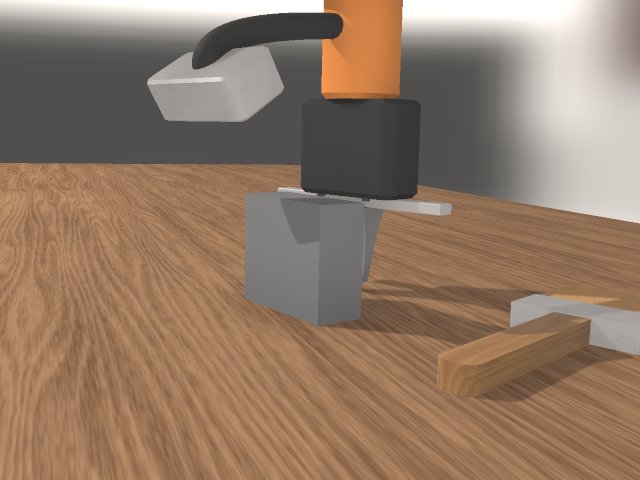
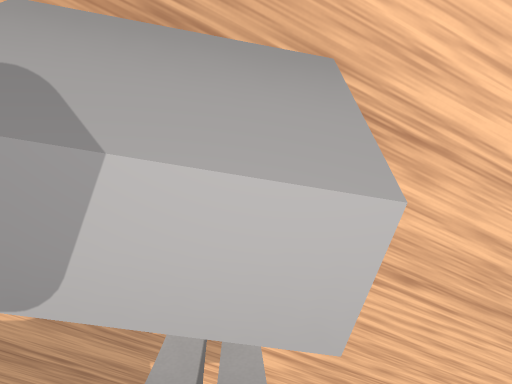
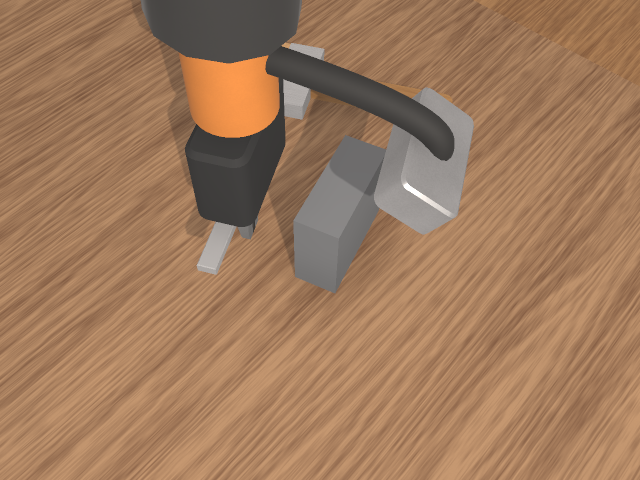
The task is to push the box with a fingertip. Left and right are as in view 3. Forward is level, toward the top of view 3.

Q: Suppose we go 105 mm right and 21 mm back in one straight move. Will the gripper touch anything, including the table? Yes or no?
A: Yes
